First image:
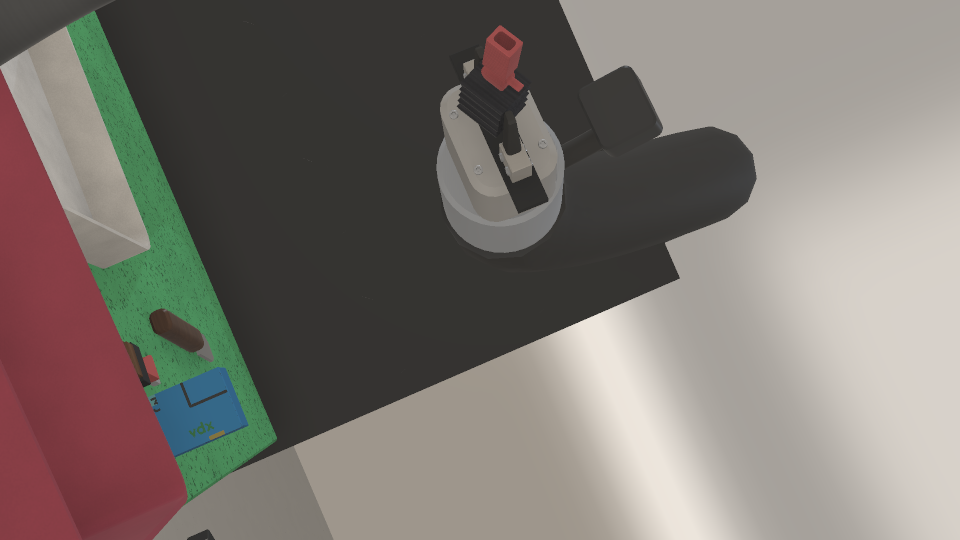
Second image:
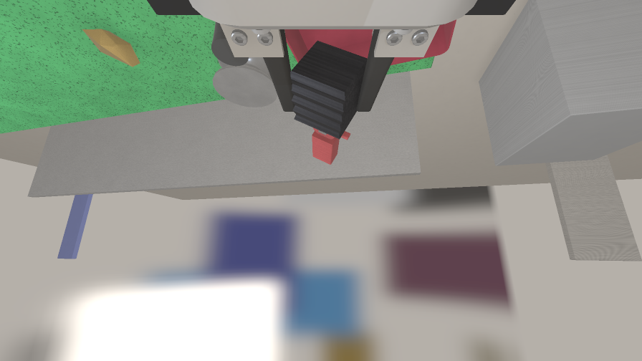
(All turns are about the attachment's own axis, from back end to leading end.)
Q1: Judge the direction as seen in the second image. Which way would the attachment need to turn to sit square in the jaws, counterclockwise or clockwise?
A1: Counterclockwise
